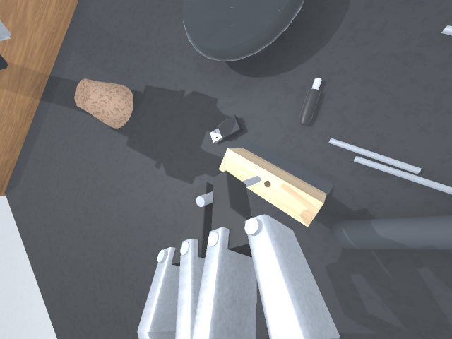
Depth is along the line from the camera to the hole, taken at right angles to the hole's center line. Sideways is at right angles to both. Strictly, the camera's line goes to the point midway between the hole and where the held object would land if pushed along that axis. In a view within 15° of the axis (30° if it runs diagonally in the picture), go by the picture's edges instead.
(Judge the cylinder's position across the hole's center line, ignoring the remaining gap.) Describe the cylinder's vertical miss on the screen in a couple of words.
Too far up
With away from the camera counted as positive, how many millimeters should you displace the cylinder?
4.2 mm
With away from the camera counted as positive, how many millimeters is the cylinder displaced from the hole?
-4.2 mm
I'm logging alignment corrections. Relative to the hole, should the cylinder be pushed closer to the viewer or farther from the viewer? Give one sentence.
It should be pushed farther from the viewer.
